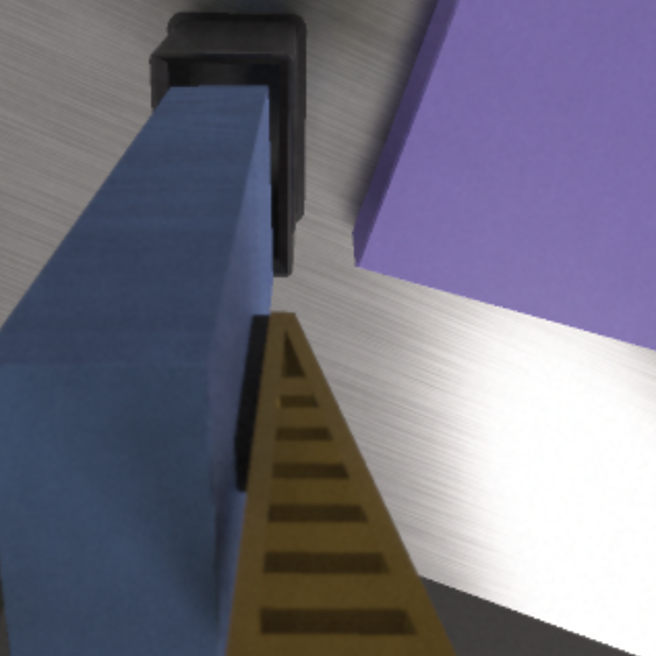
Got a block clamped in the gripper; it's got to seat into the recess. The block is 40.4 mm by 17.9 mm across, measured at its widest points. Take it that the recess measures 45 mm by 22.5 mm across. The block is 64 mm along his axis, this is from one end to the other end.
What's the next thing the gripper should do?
Tilt the block's tail end 3° away from the viewer, pivoting on its tip. Move the block 2 mm away from the viewer. Then guide it straight in.
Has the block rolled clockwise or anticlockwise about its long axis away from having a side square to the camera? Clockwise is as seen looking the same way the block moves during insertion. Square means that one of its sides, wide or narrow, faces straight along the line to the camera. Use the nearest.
anticlockwise
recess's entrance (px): (223, 170)
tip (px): (223, 187)
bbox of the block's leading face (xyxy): [171, 85, 272, 283]
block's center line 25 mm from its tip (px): (198, 272)
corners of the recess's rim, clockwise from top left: (165, 66), (278, 67), (277, 265), (173, 264)
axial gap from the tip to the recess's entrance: 9 mm
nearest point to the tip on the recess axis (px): (216, 195)
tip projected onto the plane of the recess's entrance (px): (230, 162)
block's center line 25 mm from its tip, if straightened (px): (197, 278)
